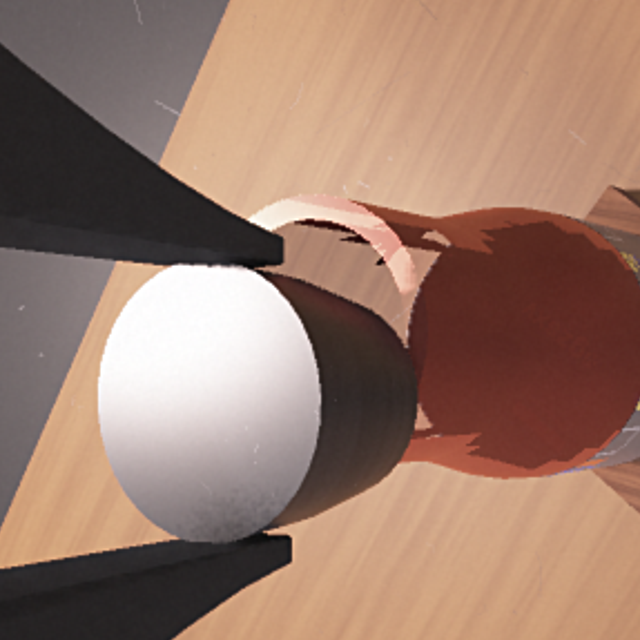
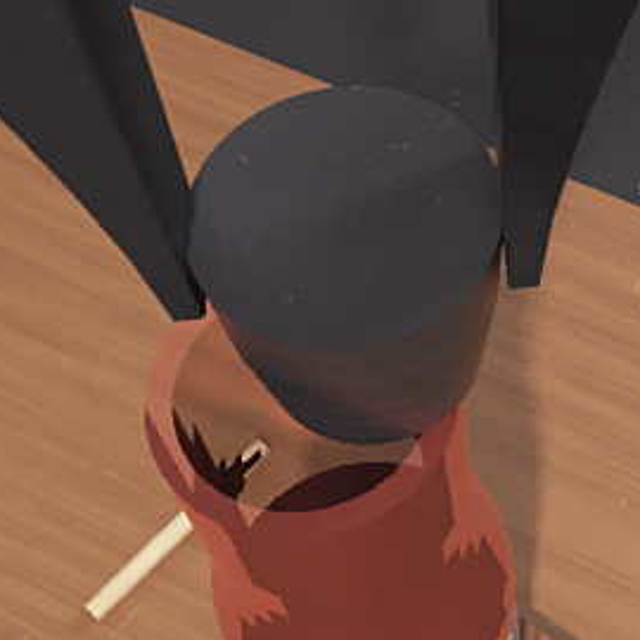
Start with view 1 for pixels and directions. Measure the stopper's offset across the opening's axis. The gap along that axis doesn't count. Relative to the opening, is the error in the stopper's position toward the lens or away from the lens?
Toward the lens

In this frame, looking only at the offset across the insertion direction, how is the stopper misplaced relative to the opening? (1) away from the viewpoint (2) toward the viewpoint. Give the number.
2

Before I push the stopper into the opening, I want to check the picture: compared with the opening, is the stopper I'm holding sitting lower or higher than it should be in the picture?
lower

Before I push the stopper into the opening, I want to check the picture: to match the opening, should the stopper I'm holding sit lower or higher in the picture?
higher
